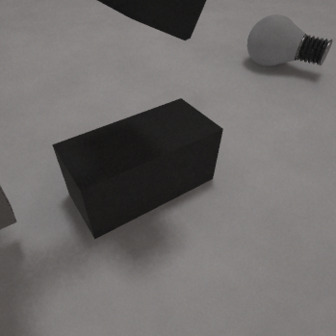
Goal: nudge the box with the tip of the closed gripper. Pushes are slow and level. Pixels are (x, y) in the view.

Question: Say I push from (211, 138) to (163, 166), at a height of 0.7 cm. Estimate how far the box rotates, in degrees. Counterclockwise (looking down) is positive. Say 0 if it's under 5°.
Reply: 0
